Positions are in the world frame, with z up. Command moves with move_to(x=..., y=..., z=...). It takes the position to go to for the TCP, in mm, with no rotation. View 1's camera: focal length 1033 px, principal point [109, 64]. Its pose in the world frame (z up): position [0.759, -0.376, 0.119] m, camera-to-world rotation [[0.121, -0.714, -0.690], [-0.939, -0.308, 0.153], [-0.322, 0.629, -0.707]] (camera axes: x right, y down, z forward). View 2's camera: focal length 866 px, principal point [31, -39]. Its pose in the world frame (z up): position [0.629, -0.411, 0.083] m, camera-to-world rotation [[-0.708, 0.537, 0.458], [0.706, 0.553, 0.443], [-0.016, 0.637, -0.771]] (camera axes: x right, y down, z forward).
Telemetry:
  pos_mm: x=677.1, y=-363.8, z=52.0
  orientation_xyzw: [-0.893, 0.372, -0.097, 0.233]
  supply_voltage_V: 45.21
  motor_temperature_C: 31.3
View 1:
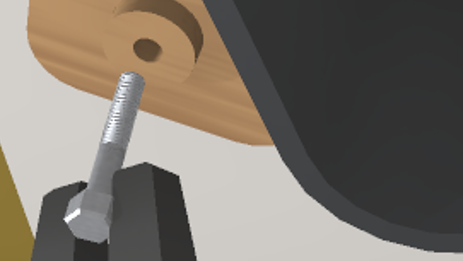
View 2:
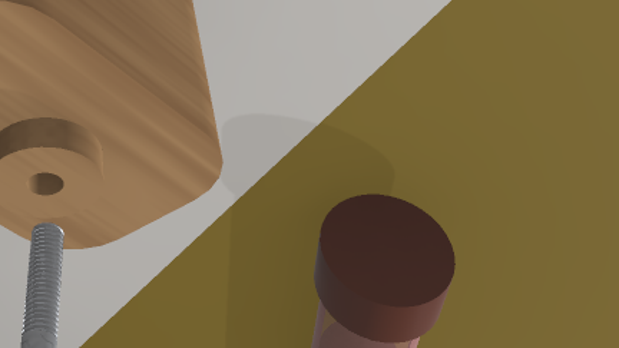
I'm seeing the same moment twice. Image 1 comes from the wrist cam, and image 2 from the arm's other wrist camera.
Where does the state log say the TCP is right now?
x=677.1, y=-363.8, z=52.0
